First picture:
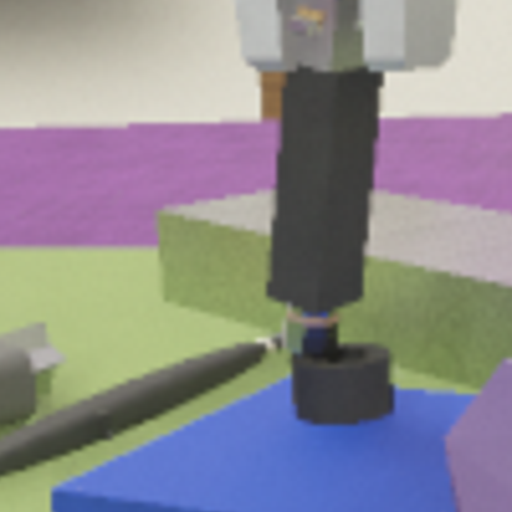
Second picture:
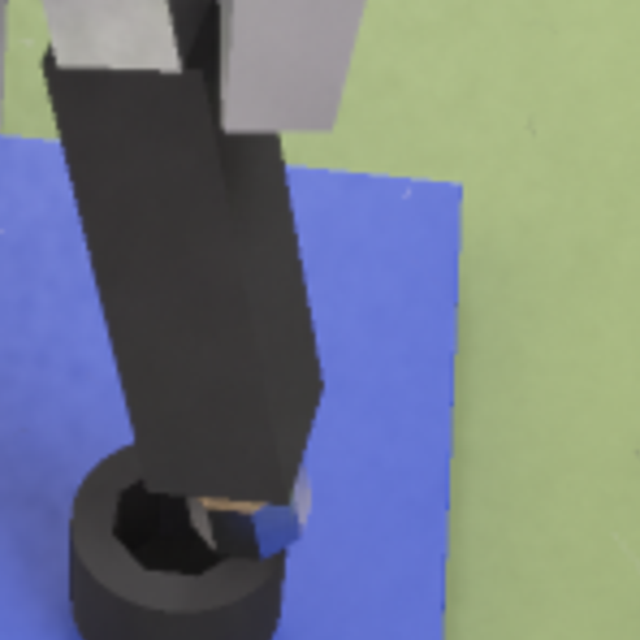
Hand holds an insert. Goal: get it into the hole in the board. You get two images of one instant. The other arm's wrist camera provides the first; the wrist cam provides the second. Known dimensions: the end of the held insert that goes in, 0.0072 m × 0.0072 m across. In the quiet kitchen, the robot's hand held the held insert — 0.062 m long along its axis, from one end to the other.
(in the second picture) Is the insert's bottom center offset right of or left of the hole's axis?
Right
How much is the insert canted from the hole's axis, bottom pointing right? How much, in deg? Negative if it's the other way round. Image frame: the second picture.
11
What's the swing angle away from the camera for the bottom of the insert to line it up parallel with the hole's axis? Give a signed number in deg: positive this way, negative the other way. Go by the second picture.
3
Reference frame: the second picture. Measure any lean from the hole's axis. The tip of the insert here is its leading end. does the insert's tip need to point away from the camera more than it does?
yes
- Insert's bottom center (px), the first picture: [310, 346]
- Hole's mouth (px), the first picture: [340, 354]
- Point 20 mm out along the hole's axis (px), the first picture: [331, 213]
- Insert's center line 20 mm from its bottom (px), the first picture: [322, 211]
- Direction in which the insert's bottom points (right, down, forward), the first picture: [-0.10, 0.92, 0.37]
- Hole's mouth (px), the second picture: [179, 520]
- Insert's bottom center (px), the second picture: [253, 516]
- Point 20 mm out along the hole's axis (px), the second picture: [189, 308]
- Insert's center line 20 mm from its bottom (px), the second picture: [205, 289]
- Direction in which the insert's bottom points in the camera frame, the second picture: [0.18, 0.80, 0.58]
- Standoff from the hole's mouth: 0.9 mm
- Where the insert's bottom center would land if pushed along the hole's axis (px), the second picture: [252, 525]
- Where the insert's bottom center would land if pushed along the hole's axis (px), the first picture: [310, 352]
